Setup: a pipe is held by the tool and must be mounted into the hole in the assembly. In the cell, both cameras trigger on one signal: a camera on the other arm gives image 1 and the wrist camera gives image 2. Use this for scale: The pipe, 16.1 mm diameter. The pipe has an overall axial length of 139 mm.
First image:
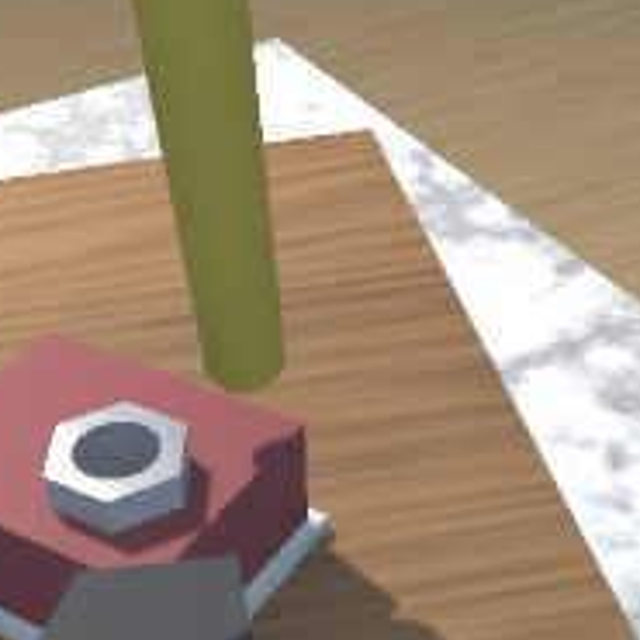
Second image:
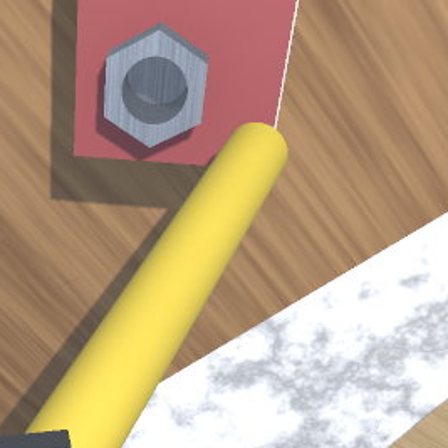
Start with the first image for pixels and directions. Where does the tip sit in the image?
(244, 358)

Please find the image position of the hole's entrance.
(116, 449)

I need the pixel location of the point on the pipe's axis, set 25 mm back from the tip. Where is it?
(232, 278)

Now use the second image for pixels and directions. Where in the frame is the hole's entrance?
(154, 91)

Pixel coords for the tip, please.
(256, 152)

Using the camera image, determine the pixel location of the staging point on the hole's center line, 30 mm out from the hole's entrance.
(145, 131)

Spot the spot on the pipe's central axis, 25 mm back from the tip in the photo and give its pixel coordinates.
(225, 201)

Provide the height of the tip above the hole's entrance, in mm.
7

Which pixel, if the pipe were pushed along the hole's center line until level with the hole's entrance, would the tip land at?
(256, 142)

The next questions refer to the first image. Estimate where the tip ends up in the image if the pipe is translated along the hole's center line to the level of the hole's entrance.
(246, 388)

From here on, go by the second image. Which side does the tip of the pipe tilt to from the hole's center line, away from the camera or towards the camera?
towards

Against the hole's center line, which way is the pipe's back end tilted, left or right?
left

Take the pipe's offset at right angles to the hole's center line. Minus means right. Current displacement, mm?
-27 mm

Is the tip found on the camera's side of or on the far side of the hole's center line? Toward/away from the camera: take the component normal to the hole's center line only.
far side

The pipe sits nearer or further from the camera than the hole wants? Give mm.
Further, 13 mm.

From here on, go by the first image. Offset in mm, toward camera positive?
-14 mm
